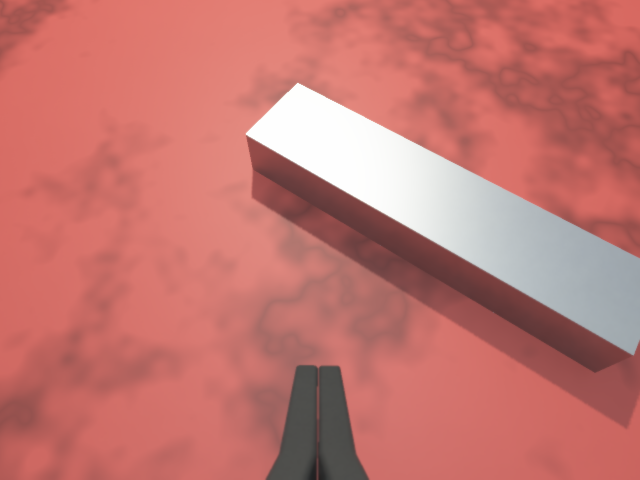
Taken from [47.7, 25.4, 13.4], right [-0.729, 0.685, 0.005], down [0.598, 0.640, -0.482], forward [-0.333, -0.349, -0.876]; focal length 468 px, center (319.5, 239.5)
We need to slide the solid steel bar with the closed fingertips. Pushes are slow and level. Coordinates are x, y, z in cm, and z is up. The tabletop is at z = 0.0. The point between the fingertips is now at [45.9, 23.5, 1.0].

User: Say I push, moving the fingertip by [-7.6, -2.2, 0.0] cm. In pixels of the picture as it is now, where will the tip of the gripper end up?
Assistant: [440, 171]

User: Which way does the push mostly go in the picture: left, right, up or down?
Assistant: up

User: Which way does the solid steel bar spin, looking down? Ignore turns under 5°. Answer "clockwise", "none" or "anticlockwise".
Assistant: clockwise

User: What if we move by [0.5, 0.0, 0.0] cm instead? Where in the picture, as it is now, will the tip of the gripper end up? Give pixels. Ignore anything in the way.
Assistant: [303, 396]

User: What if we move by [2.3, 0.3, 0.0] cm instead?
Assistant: [254, 458]

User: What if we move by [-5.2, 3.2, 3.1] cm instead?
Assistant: [598, 292]
